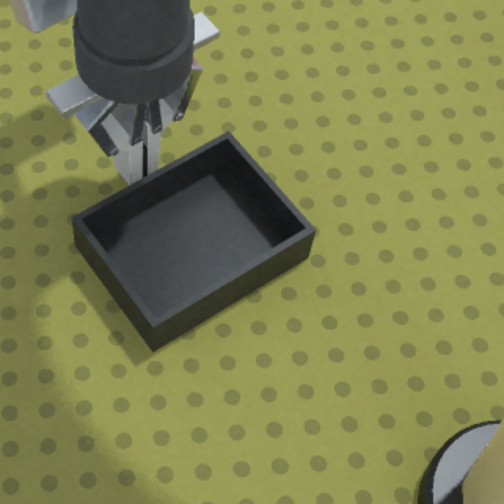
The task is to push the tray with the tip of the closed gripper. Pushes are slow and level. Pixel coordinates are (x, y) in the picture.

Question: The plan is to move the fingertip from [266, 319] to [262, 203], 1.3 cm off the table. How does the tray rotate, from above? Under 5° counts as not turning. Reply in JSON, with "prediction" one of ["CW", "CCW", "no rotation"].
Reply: {"prediction": "CCW"}
